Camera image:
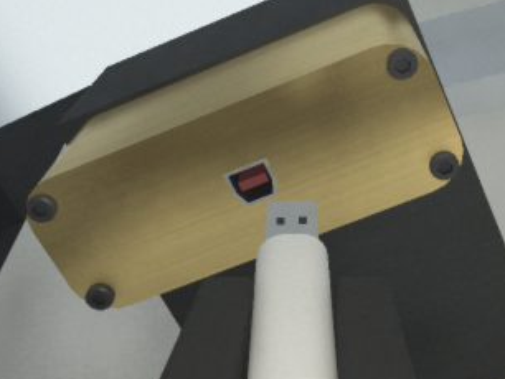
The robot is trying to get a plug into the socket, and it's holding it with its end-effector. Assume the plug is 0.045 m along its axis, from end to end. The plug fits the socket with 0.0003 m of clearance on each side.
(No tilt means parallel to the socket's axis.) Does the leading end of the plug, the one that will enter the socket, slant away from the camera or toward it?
toward
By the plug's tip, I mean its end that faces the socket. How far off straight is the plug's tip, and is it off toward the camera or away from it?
2°, toward the camera
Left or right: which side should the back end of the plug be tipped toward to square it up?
Left
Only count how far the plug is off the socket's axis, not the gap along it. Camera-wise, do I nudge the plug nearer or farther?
farther
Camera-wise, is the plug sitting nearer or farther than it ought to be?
nearer
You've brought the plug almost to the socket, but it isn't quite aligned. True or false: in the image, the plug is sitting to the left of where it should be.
False
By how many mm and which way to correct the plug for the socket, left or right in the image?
8 mm left
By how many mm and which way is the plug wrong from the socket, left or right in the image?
8 mm right
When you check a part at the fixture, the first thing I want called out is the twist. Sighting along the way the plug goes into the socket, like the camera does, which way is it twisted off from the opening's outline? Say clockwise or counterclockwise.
clockwise
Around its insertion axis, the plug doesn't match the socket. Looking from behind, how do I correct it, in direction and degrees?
Counter-clockwise by 23°
